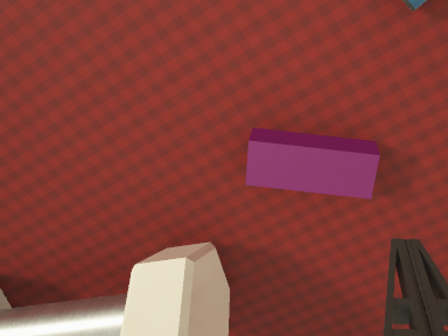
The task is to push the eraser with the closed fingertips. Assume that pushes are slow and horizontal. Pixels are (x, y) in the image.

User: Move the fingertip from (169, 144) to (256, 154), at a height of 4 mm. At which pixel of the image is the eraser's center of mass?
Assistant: (311, 162)

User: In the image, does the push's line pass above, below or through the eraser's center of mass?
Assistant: Through it

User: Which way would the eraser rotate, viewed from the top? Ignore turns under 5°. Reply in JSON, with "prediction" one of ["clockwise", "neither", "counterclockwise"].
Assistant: {"prediction": "neither"}
